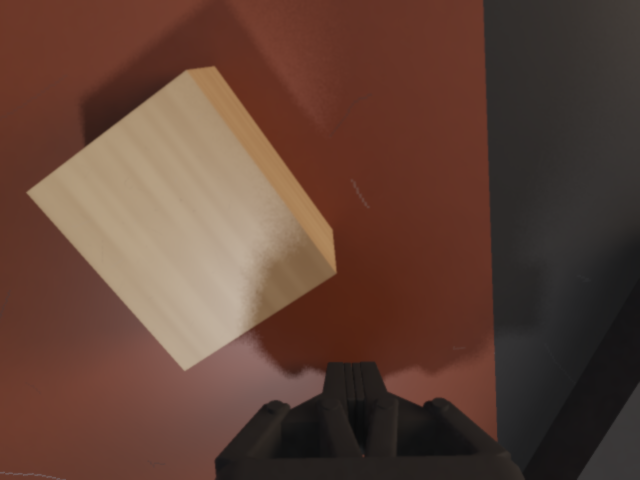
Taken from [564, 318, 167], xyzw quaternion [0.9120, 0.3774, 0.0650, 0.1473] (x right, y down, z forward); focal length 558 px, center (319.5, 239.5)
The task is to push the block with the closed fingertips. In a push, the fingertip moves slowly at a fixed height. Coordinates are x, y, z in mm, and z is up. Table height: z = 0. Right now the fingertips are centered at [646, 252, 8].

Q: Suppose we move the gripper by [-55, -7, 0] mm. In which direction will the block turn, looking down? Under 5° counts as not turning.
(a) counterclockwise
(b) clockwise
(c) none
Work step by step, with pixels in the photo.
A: The push goes from [351, 388] to [212, 294].
In the photo, it goes mostly left.
The center of mass is at [200, 213]. Projected to the push's height, it's at [206, 204].
The push's line passes below the center of mass.
Pushing left, below the center of mass, turns it clockwise.
Answer: b
